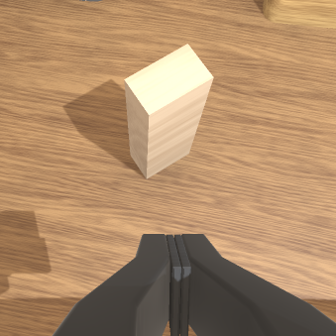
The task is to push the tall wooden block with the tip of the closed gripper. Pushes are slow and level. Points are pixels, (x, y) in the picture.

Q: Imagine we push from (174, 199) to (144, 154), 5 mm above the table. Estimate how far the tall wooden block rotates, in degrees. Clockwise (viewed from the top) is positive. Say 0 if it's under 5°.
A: 50
